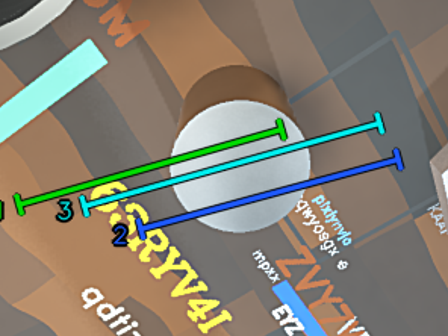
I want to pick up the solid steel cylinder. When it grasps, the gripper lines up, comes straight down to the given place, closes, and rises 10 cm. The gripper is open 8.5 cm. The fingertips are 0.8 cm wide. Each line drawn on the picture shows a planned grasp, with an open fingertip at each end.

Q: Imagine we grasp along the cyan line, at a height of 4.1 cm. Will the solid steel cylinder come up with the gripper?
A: Yes.
